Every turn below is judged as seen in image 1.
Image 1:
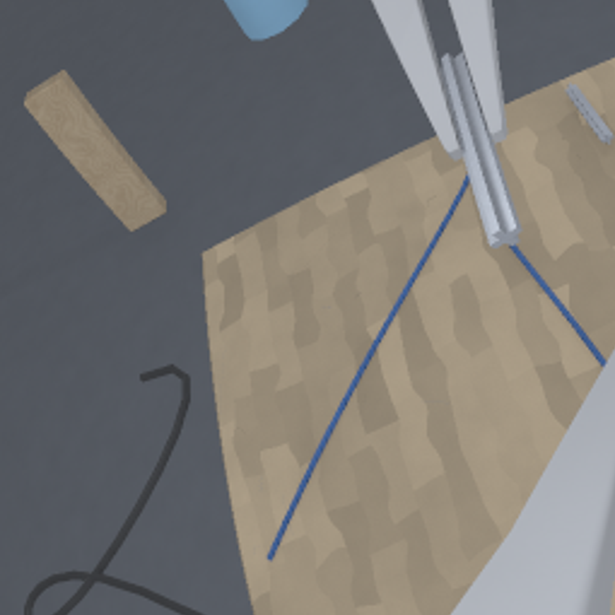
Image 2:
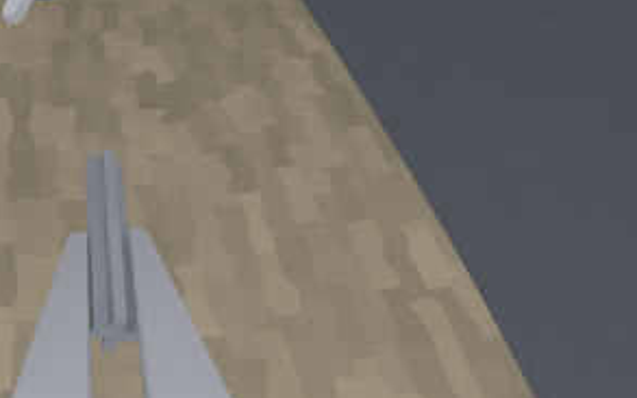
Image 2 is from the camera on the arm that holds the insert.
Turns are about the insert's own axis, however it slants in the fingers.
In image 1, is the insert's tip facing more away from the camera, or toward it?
Toward

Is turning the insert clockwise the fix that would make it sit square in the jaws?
Yes
